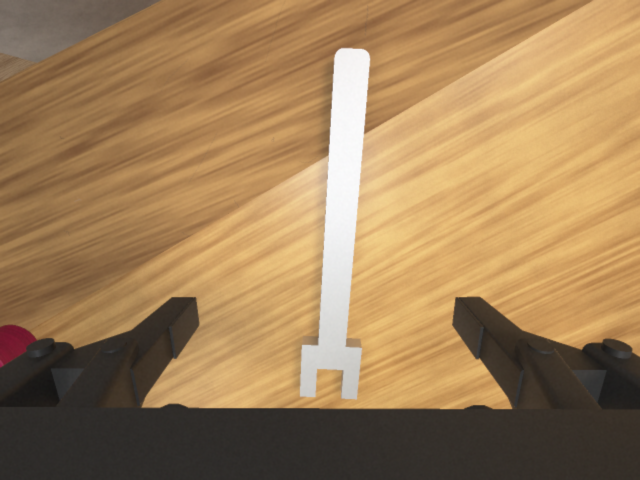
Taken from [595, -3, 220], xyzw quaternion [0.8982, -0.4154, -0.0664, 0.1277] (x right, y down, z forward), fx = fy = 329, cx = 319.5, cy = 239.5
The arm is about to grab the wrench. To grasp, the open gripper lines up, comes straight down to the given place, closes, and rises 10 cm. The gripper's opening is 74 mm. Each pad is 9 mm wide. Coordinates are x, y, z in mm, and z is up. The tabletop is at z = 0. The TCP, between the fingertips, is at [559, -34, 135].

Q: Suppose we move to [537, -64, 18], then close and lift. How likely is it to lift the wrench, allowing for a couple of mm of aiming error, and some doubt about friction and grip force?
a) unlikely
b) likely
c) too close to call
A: a
